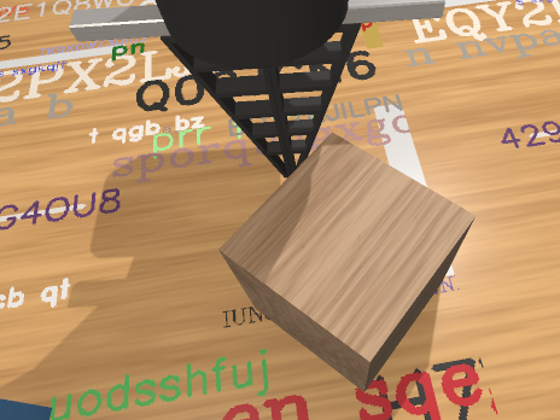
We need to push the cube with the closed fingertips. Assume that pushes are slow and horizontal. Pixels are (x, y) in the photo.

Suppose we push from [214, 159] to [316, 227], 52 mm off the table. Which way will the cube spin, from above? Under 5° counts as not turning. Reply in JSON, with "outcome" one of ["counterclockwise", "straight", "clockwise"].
{"outcome": "straight"}
